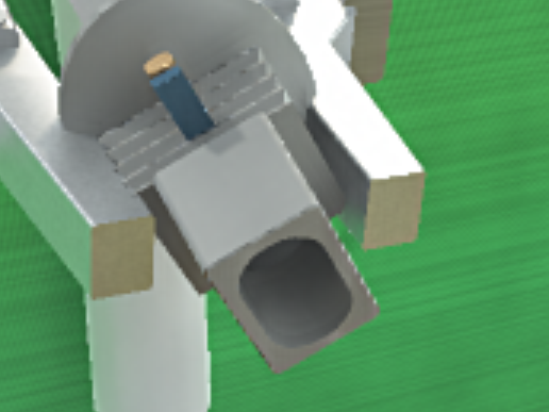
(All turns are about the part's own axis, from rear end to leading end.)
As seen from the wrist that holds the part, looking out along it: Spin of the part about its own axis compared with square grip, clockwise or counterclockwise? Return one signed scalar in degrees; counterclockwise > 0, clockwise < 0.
-30
